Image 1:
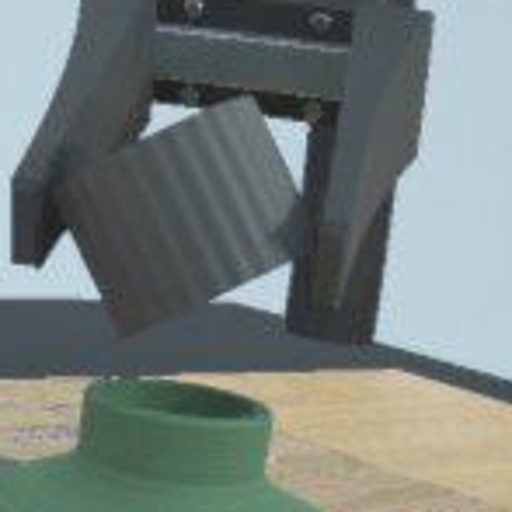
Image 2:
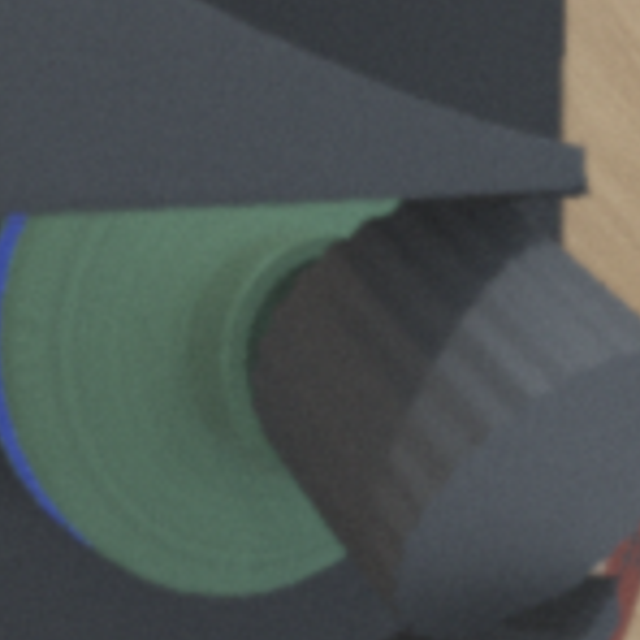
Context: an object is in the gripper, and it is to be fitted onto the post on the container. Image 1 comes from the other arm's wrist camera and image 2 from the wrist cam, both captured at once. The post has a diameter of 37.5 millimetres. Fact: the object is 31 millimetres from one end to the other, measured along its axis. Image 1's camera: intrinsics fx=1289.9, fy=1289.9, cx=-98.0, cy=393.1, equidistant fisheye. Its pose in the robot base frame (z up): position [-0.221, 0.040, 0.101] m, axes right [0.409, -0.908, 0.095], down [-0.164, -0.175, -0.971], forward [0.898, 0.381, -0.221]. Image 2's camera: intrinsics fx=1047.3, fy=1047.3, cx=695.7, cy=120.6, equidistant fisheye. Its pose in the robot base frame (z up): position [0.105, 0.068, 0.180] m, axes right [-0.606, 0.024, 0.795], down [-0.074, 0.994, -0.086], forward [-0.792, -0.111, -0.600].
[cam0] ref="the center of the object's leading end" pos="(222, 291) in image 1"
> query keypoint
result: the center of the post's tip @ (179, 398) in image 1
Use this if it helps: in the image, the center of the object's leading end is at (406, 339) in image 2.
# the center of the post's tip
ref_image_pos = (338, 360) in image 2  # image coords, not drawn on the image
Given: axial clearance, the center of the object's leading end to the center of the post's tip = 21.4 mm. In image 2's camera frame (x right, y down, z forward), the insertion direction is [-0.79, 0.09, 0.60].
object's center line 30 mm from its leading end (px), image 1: (154, 151)
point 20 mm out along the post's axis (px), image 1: (193, 296)
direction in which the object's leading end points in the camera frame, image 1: [0.43, 0.90, -0.01]
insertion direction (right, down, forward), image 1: [-0.09, 0.97, 0.22]
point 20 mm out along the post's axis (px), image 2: (422, 373)
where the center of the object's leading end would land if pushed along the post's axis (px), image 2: (317, 328)
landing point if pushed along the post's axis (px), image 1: (207, 399)
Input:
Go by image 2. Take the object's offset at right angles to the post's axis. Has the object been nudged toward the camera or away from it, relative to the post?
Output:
Toward it
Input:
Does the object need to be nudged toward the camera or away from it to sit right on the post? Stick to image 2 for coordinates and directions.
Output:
Away from it
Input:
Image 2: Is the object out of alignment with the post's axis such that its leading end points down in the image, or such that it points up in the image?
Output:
up
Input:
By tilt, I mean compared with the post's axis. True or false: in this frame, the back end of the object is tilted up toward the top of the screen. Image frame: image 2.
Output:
False
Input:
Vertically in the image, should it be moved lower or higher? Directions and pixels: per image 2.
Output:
Lower
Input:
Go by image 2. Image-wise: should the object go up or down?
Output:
Down
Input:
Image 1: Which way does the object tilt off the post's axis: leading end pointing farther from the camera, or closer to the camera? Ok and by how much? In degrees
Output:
closer, 5°
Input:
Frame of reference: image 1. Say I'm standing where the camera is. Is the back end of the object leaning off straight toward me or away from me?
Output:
Away
